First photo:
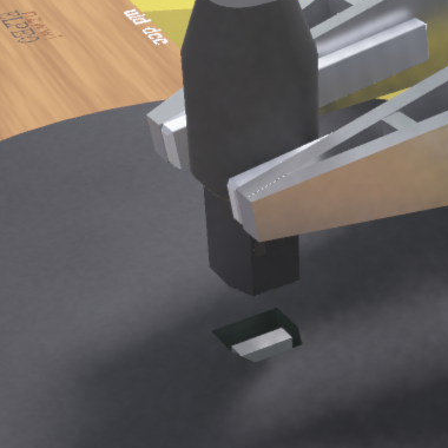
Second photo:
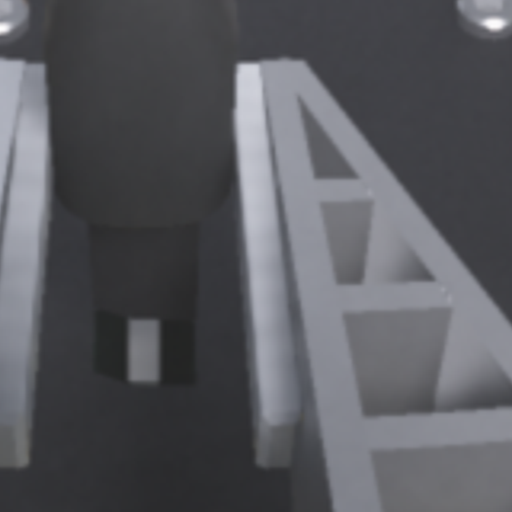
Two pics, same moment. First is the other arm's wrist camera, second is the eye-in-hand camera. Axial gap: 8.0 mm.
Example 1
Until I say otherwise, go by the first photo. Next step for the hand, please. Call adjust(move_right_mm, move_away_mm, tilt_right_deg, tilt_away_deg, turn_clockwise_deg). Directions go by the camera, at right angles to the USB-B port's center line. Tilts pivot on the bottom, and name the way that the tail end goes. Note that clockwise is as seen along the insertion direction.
adjust(-0.1, -0.1, 0, 1, 0)
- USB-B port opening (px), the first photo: (261, 335)
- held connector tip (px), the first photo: (259, 273)
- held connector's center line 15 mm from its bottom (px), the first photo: (253, 145)
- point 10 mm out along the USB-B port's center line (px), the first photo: (257, 258)
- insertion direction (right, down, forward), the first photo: [0.04, 0.80, 0.60]
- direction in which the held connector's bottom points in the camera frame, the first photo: [0.03, 0.79, 0.61]
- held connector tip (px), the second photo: (144, 278)
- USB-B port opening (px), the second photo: (144, 341)
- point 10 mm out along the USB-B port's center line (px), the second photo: (144, 260)
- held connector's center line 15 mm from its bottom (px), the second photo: (142, 135)
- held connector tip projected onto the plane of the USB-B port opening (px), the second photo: (144, 342)
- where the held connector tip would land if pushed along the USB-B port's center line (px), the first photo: (262, 335)
